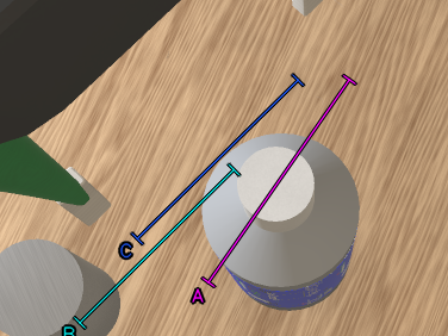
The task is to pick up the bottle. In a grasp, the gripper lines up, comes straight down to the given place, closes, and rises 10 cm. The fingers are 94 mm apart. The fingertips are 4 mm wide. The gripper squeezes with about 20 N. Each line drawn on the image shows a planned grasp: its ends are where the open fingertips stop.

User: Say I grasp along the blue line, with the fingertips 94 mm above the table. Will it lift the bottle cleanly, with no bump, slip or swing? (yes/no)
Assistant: no
